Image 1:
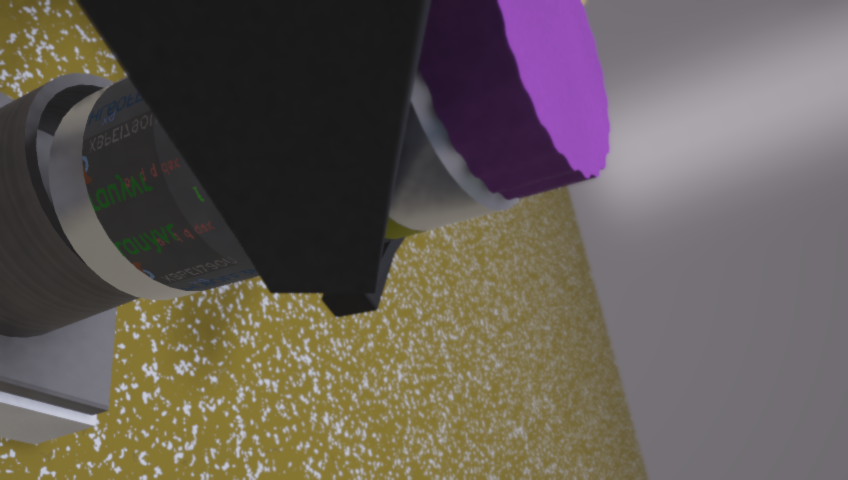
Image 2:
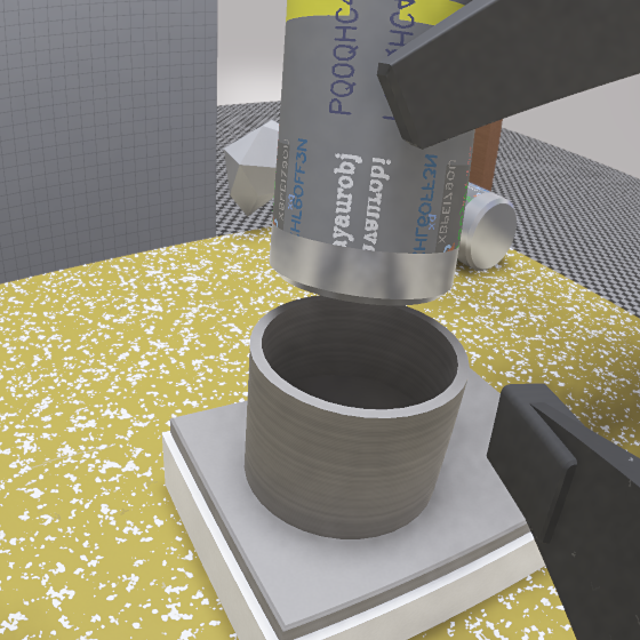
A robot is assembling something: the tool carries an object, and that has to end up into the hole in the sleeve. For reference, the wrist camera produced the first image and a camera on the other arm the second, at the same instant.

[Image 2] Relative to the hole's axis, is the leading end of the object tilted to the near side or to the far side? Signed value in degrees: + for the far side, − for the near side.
-10

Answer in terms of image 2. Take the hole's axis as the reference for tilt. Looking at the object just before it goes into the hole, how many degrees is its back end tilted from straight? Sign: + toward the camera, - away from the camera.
-10°

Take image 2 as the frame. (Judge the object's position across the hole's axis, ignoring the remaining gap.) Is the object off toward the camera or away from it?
away

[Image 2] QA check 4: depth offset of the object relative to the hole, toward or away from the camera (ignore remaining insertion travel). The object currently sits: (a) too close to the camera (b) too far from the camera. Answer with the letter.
b

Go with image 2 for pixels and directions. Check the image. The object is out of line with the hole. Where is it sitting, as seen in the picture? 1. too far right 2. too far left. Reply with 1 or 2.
2
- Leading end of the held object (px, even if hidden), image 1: (141, 196)
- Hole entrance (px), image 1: (124, 181)
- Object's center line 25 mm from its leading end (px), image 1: (234, 161)
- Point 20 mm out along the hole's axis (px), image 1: (198, 148)
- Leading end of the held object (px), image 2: (360, 277)
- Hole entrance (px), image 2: (360, 346)
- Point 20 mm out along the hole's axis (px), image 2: (373, 263)
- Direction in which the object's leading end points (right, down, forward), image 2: [-0.05, 0.93, 0.36]
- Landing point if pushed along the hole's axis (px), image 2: (354, 319)
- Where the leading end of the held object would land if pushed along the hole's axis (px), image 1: (100, 214)
